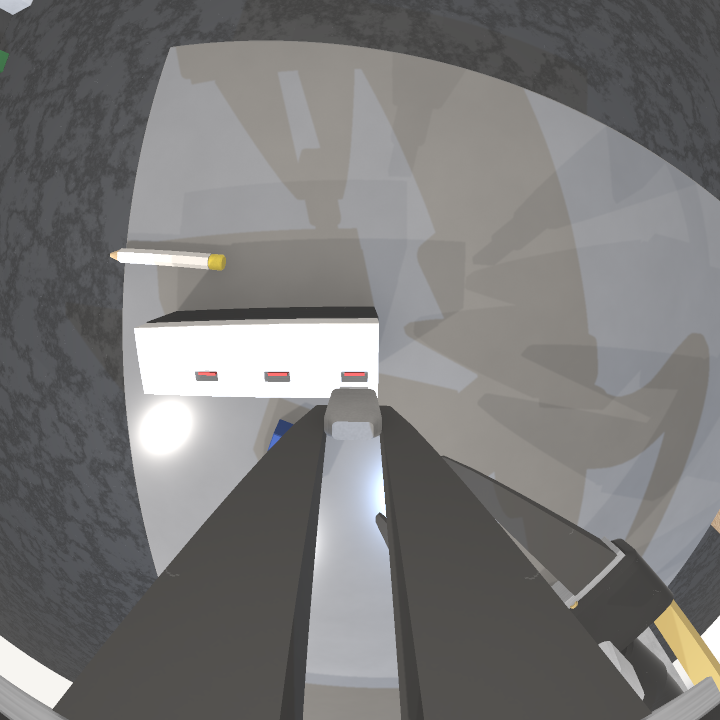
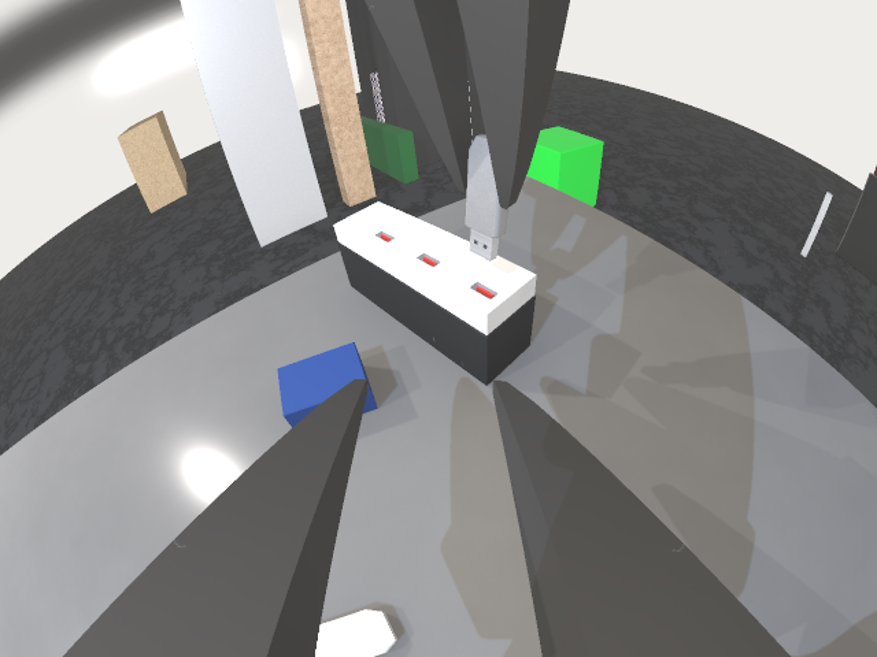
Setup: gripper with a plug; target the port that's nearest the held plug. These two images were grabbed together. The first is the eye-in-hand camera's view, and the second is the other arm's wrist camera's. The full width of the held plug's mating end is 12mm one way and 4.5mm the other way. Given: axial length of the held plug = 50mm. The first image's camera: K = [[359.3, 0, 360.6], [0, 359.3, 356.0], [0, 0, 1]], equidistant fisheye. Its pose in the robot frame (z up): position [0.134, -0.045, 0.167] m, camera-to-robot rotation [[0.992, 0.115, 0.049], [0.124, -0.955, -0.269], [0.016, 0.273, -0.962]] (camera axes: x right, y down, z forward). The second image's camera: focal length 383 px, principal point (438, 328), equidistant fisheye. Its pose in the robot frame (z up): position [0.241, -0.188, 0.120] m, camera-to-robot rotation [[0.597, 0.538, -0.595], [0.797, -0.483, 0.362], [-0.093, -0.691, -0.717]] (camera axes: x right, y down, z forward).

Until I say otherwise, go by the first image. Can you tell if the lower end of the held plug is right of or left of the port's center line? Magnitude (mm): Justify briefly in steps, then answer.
Tip at (353, 391), port at (354, 376)
Gap along the axis ≈ 19.9 mm
Pushed straight in, it lands at (354, 376)
Its miss has a component of 0.4 px left
Scale that way ≈ 2.1 px/mm
Offset = 0.4 / 2.1 = 0.2 mm
Answer: Left, 0.2 mm

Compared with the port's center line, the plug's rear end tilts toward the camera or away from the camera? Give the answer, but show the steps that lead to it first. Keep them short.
If it were straight, the plug would be seen about 21° from end-on
It's seen about 13° from end-on
Its rear end leans 21 - 13 = 8° toward the camera, so its tip points away from the camera
Answer: Toward

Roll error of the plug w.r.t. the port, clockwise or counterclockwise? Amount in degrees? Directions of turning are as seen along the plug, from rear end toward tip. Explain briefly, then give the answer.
Across its tip, its midline runs from (339, 391) to (368, 392)
Matched to the port, that would run from (339, 391) to (368, 391)
So it's rolled about 1° clockwise
Answer: Clockwise, 1°
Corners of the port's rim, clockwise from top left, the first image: (341, 371), (367, 371), (367, 381), (341, 381)
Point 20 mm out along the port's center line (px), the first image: (354, 392)
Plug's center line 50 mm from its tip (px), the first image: (352, 430)
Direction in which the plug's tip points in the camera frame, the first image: [-0.01, -0.13, 0.99]
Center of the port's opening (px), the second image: (483, 290)
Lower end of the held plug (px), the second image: (482, 254)
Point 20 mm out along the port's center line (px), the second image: (483, 254)
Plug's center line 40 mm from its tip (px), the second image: (489, 163)
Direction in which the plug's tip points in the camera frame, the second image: [-0.01, 0.76, 0.64]
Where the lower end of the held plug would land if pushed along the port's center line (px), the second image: (483, 290)
